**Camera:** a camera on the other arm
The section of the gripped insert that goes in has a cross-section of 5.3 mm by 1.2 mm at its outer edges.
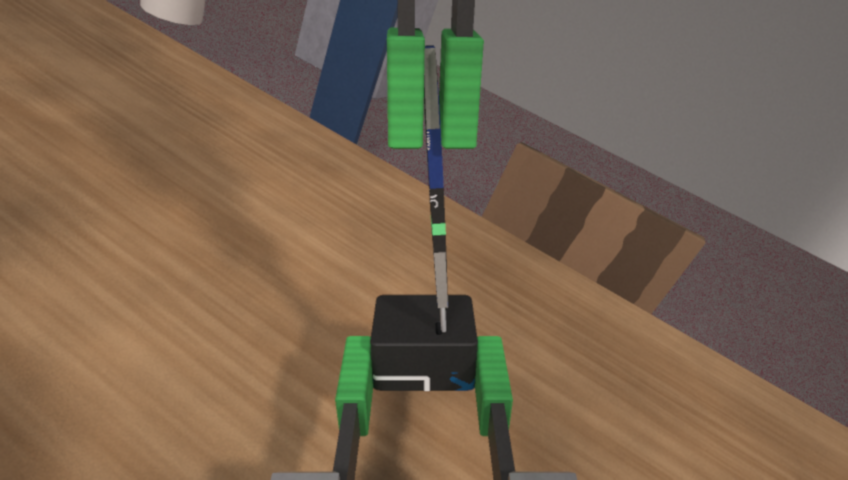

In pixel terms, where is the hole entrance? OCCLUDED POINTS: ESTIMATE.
(438, 327)
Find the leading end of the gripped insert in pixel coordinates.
(443, 326)
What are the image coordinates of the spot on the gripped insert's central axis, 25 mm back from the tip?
(438, 243)
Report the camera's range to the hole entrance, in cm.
14.1 cm
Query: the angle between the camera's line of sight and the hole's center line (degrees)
52
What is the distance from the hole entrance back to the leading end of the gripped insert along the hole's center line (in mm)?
1
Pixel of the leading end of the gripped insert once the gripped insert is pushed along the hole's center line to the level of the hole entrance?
(443, 329)
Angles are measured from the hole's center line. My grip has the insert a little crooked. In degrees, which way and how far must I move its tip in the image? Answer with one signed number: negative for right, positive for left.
4°
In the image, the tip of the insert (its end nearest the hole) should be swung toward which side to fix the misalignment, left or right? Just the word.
left
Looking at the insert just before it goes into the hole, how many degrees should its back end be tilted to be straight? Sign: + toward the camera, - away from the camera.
+2°
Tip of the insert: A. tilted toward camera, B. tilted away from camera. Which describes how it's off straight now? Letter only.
A
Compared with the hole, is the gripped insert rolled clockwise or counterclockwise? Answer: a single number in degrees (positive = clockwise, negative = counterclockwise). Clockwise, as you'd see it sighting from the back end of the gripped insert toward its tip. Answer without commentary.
-3
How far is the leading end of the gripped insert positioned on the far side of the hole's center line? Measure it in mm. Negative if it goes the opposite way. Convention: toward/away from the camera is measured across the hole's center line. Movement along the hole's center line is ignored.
0
